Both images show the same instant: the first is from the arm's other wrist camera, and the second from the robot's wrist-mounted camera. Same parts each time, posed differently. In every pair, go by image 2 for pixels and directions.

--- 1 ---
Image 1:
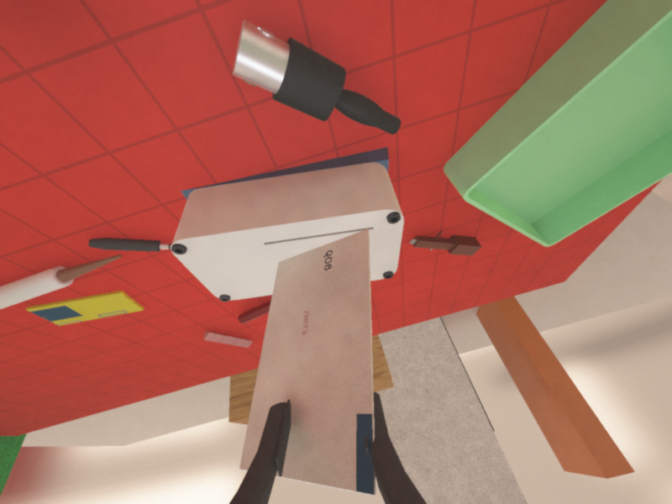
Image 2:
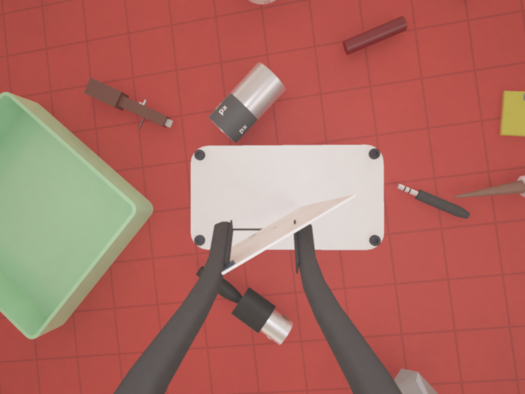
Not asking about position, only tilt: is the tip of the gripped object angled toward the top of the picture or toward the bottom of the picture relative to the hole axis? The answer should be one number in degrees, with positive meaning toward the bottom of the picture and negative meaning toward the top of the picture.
4
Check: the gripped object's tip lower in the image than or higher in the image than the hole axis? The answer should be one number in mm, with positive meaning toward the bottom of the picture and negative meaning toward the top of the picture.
-0.1
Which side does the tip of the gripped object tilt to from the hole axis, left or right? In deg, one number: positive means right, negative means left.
-9
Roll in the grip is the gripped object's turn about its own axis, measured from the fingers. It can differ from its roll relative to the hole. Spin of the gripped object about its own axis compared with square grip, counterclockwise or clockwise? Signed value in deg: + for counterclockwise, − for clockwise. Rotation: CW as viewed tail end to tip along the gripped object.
30
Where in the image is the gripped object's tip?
(261, 230)
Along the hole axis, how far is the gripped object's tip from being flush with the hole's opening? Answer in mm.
6.8 mm

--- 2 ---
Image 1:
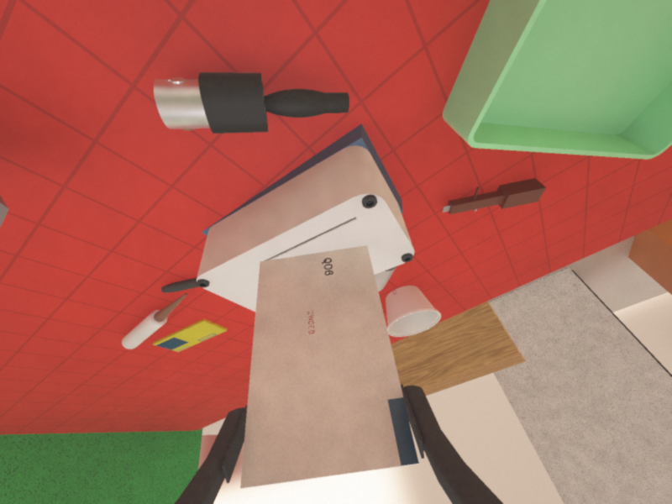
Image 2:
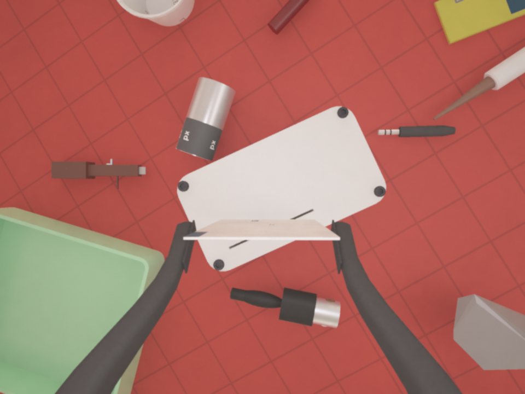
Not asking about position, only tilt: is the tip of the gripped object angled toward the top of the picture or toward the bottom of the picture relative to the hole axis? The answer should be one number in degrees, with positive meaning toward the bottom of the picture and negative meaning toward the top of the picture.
-2
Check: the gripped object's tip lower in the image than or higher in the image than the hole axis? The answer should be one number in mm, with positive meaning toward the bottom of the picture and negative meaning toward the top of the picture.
-5.4
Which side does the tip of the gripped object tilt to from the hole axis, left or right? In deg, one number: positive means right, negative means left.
1
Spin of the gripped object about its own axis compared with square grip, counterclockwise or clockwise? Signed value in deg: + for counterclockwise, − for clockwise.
0
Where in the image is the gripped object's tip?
(267, 220)
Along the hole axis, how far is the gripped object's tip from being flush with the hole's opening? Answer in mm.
3.9 mm

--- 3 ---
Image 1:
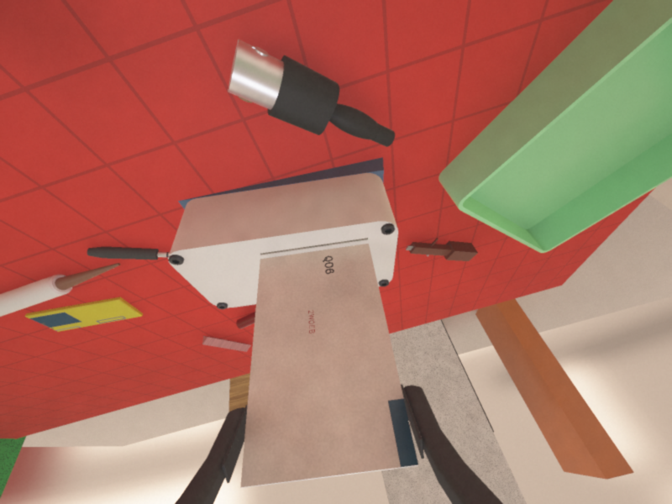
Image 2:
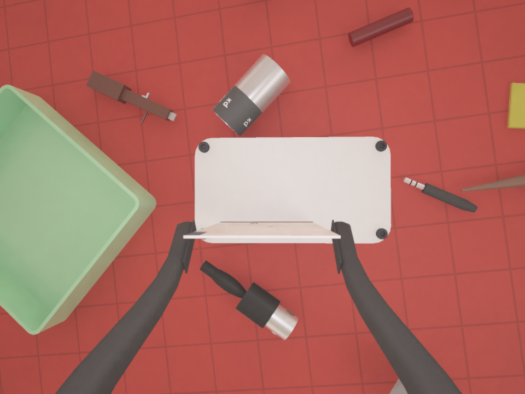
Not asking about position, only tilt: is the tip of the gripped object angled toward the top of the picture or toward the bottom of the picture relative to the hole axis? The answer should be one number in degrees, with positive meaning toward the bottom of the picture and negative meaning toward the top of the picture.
0
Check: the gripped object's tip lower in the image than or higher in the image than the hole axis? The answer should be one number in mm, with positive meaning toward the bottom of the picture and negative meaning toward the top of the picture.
0.0
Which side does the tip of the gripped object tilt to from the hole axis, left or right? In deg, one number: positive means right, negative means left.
0
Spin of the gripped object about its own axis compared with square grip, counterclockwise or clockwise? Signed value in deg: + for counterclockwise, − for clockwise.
0
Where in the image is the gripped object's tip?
(266, 223)
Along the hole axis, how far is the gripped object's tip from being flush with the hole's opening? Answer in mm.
2.9 mm

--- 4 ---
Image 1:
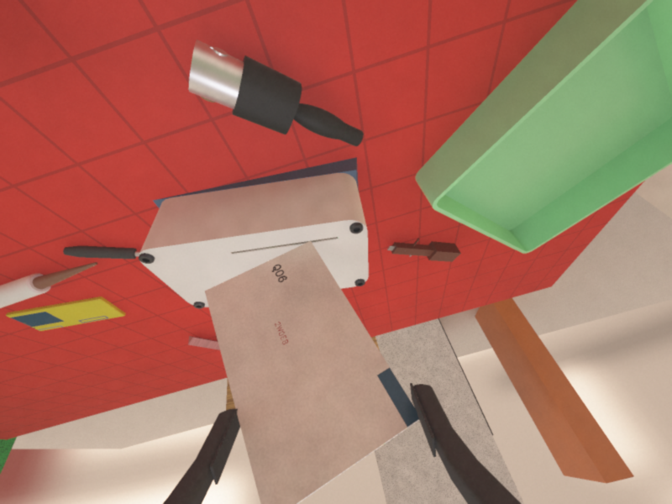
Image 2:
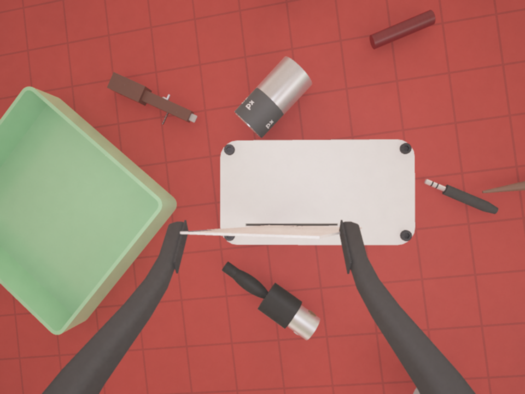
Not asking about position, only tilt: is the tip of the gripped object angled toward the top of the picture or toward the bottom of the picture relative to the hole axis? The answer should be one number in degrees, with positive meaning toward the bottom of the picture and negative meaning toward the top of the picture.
2
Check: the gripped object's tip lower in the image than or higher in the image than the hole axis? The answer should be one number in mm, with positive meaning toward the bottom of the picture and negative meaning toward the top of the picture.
0.5
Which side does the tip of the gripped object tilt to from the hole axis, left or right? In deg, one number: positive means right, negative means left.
22
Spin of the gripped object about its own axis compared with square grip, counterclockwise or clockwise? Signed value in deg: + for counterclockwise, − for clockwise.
0
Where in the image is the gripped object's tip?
(312, 226)
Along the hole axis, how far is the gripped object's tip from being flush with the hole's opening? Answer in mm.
10.3 mm
